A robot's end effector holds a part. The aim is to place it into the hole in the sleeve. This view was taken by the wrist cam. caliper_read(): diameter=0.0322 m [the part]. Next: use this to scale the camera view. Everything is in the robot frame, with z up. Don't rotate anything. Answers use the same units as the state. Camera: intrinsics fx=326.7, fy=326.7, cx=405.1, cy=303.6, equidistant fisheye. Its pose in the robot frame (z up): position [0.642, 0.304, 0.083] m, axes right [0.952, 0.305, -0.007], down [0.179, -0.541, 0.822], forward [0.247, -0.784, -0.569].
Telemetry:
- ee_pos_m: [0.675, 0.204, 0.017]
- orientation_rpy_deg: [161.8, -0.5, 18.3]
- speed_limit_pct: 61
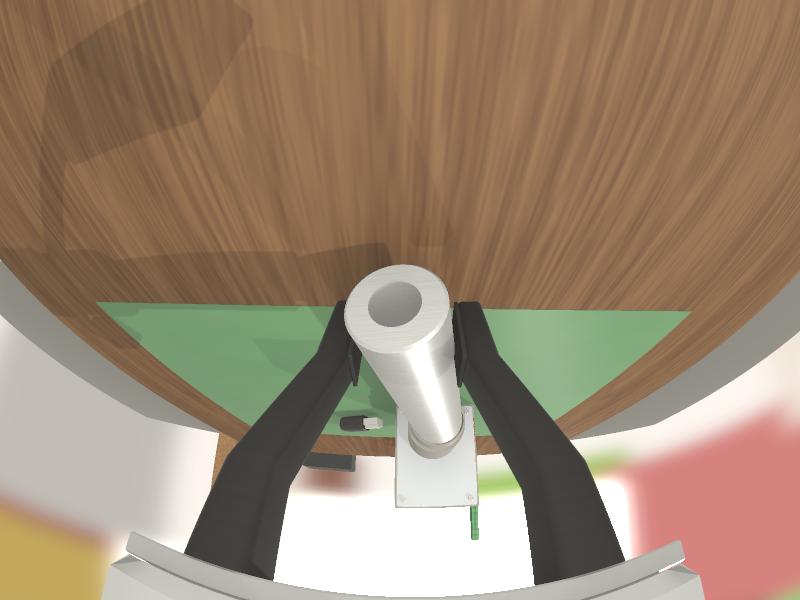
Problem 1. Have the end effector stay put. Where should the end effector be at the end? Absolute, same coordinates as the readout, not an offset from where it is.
[0.675, 0.204, 0.017]
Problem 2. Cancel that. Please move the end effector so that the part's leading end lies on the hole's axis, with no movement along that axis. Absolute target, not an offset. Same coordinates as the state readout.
[0.676, 0.204, 0.015]
